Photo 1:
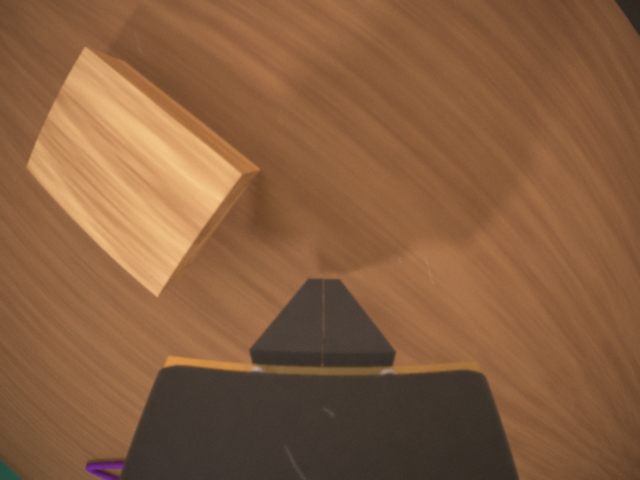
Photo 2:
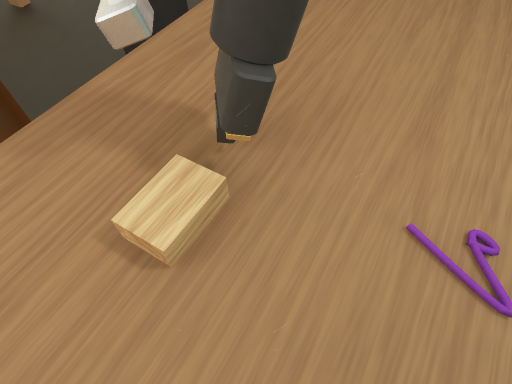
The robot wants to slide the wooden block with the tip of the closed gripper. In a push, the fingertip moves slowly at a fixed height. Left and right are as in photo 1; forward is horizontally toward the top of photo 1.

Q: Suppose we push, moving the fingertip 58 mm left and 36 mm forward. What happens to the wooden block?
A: It slides along with almost no turn.

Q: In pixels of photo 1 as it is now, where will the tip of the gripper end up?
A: [173, 203]

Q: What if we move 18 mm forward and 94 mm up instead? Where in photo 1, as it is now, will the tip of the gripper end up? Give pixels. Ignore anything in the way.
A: [318, 474]

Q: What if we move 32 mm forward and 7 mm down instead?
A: [324, 211]

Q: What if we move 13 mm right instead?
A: [356, 294]
